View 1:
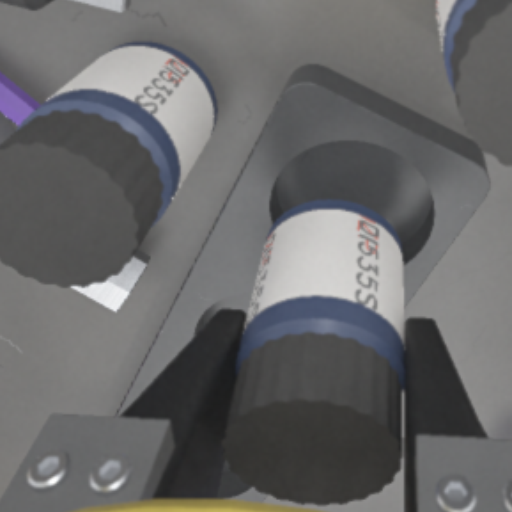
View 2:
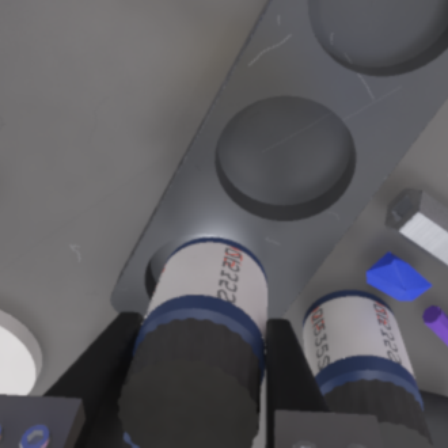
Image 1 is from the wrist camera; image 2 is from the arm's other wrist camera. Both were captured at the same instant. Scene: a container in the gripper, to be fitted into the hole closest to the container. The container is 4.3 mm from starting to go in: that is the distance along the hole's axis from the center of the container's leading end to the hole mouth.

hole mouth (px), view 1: (351, 213)
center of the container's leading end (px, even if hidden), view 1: (334, 246)
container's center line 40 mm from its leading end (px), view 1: (316, 414)
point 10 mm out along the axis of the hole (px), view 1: (347, 240)
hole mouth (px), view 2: (205, 285)
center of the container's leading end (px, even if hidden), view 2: (215, 279)
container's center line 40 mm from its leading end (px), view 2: (193, 389)
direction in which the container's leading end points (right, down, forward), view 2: [0.09, -0.30, 0.95]
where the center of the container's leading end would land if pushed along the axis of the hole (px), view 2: (216, 269)
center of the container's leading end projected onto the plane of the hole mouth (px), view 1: (336, 234)
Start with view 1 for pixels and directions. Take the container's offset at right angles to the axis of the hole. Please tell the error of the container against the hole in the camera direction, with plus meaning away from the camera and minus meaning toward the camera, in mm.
+6.9 mm
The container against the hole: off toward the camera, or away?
away
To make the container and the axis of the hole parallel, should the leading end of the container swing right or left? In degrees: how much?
right, 2°
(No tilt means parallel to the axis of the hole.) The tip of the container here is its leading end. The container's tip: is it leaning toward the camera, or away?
toward
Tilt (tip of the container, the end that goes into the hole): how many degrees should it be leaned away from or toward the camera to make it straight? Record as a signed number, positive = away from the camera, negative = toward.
5°
